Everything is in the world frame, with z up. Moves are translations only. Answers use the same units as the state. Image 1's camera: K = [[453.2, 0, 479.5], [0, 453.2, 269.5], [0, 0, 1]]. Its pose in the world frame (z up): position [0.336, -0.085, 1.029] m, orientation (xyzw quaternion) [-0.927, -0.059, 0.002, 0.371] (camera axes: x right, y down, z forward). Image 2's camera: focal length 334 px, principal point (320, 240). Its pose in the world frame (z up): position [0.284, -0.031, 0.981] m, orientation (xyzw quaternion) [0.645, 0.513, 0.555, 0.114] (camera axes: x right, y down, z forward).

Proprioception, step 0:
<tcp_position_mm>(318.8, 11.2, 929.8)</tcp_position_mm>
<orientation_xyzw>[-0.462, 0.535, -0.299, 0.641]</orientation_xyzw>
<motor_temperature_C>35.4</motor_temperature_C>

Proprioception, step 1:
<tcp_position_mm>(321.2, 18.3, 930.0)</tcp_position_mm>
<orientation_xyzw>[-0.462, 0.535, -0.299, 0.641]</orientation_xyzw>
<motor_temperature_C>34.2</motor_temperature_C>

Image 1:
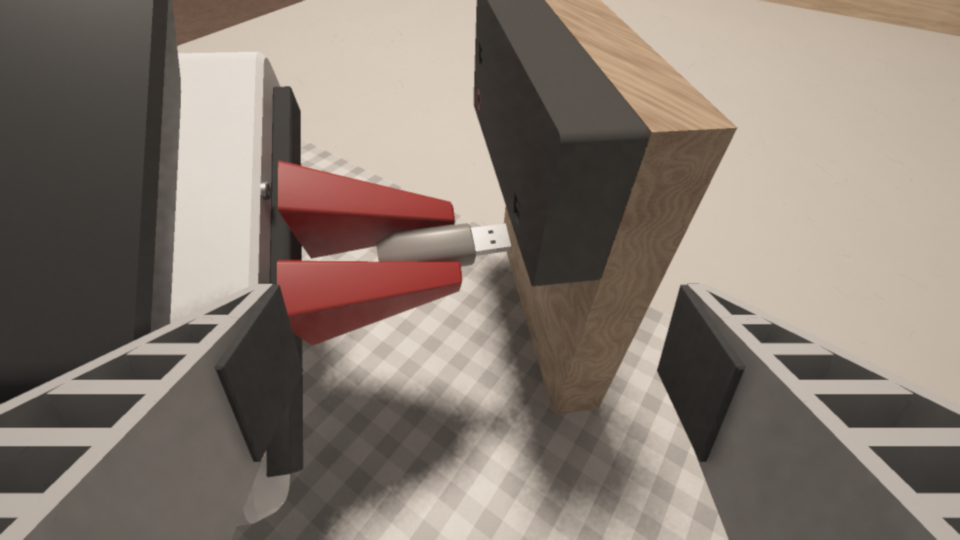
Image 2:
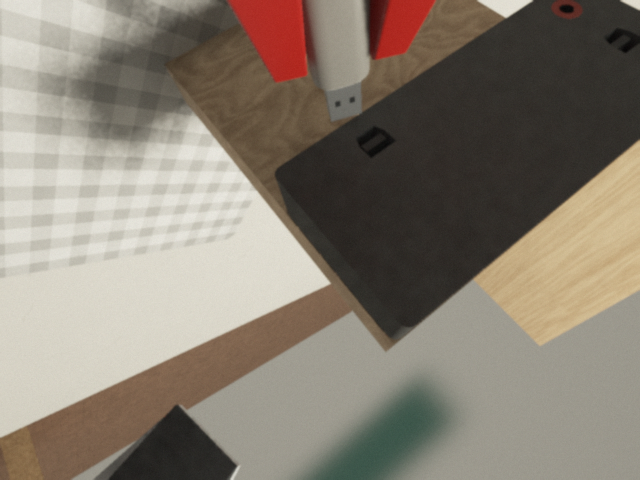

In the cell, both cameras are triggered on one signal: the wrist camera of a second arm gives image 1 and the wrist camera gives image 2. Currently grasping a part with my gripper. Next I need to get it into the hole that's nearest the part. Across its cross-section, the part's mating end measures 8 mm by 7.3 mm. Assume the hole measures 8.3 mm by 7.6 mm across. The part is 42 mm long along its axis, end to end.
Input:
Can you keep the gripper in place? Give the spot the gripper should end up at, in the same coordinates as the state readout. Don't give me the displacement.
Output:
(321.2, 18.3, 930.0)
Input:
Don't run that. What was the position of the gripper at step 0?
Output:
(318.8, 11.2, 929.8)
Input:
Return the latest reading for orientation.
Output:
[-0.462, 0.535, -0.299, 0.641]
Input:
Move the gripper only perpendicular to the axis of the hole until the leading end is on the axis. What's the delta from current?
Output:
(-0.1, 0.4, 11.9)
